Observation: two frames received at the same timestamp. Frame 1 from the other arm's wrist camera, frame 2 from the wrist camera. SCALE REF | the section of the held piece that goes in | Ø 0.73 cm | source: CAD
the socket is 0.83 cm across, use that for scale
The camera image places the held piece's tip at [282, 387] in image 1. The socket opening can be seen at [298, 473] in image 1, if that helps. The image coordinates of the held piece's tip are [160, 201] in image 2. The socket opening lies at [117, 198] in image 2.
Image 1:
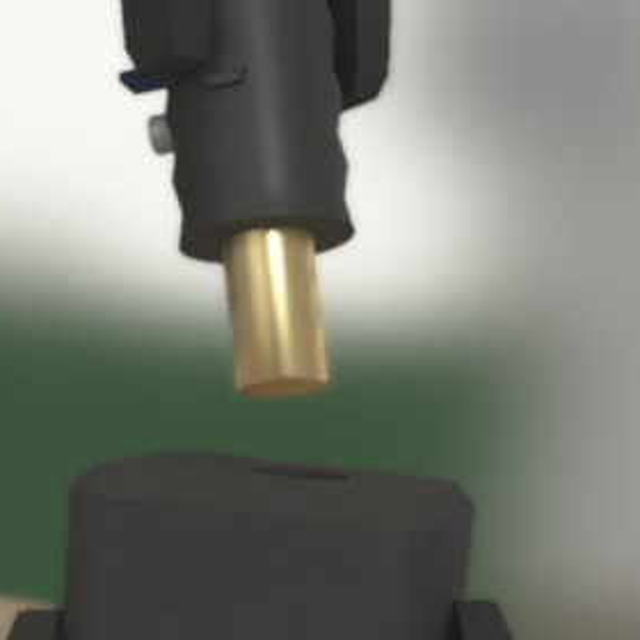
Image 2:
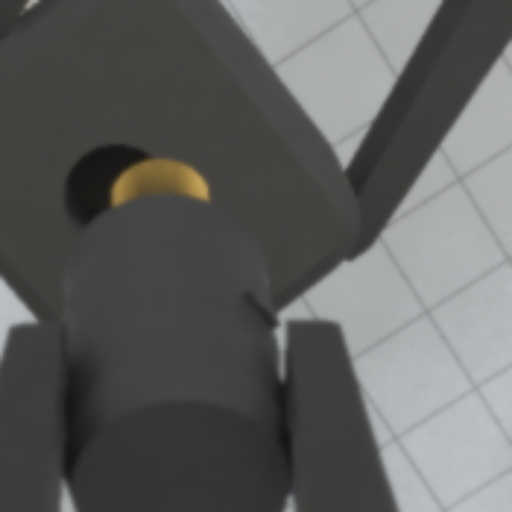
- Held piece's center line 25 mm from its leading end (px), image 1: [249, 67]
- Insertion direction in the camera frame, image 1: [-0.09, 0.97, 0.23]
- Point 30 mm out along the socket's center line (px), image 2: [112, 307]
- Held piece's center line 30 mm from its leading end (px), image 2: [178, 444]
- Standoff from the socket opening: 7 mm
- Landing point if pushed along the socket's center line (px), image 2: [159, 181]
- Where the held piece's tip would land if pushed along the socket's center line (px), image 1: [275, 475]
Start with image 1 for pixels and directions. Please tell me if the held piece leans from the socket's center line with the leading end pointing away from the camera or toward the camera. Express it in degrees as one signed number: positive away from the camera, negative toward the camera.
-12
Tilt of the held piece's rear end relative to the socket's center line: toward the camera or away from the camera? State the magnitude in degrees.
Away, 12°
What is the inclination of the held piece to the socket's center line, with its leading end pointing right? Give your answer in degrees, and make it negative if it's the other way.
10
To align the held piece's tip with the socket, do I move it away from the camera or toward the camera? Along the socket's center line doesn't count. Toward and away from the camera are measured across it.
Away
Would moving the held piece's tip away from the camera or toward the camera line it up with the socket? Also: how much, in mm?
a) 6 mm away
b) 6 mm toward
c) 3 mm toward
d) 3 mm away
d
